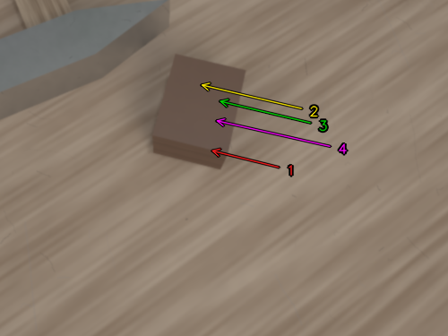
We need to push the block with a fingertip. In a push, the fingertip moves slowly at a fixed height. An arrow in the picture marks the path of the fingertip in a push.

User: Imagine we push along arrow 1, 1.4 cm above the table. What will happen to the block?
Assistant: It slides, and turns clockwise by about 20° (seen from above).

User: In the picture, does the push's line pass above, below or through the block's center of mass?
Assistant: Below it

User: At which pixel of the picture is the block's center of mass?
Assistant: [198, 112]

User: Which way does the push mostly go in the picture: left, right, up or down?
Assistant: left

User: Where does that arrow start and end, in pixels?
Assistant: From [278, 167] to [212, 150]
